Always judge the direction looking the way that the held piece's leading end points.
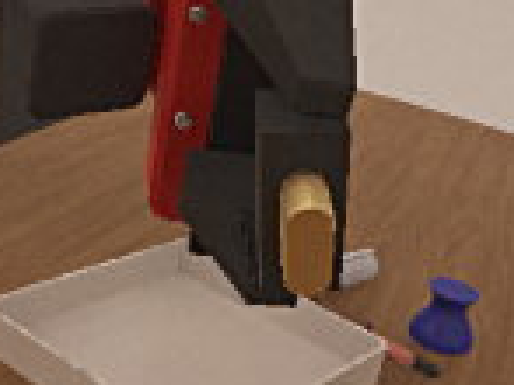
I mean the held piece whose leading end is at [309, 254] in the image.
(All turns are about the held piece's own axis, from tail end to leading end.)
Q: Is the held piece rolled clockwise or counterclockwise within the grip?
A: Clockwise
